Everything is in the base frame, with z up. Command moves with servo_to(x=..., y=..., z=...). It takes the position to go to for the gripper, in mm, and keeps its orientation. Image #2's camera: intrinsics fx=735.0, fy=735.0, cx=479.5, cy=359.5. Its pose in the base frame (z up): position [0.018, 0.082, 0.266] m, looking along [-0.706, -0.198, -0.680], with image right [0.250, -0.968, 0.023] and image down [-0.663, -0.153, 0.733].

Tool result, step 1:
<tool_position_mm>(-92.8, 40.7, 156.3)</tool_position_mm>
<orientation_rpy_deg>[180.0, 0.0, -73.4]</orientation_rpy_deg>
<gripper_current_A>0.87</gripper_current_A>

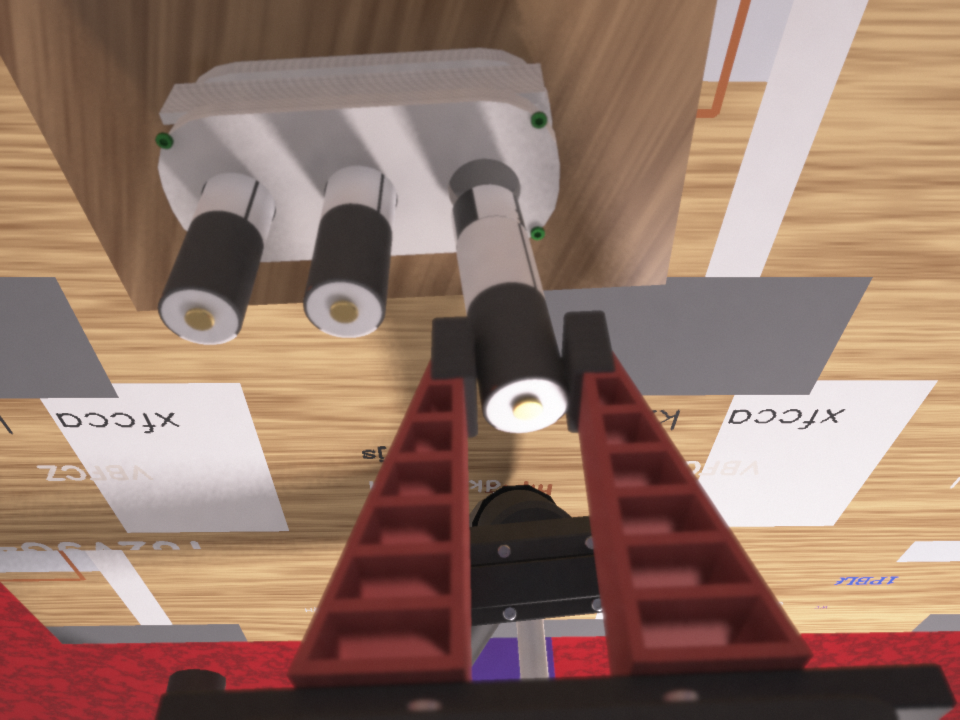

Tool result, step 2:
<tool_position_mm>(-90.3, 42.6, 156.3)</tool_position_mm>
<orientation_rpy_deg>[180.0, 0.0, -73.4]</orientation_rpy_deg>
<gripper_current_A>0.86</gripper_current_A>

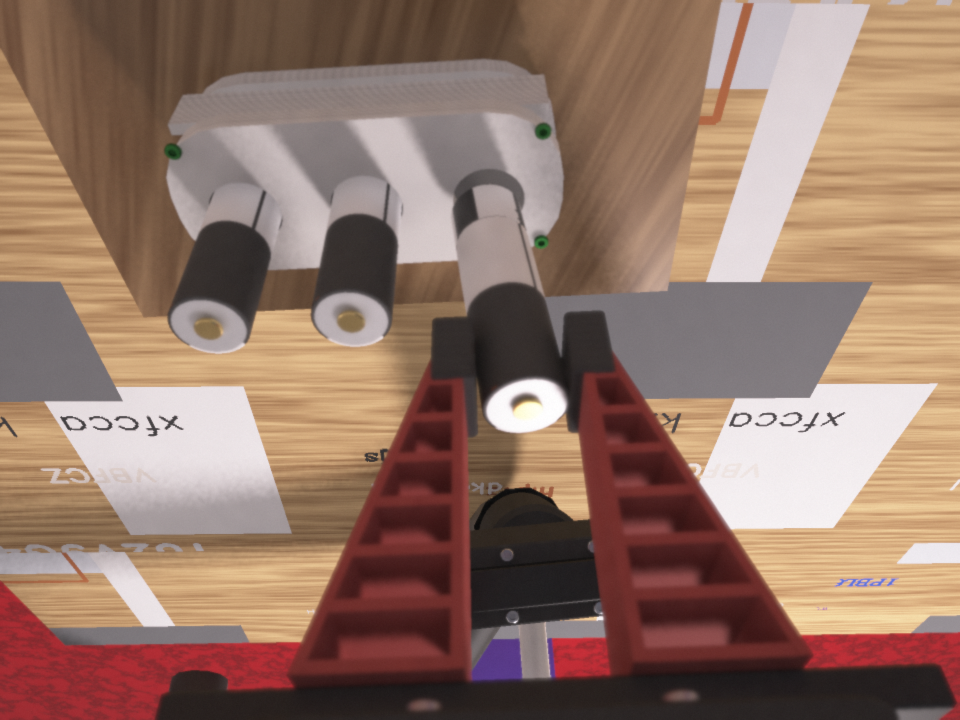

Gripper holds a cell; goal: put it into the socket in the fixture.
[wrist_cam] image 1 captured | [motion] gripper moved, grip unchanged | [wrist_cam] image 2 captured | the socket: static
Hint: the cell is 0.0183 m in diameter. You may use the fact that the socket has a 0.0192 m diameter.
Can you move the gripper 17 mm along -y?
servo_to(x=-90.3, y=25.6, z=156.3)
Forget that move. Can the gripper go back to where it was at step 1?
servo_to(x=-92.8, y=40.7, z=156.3)
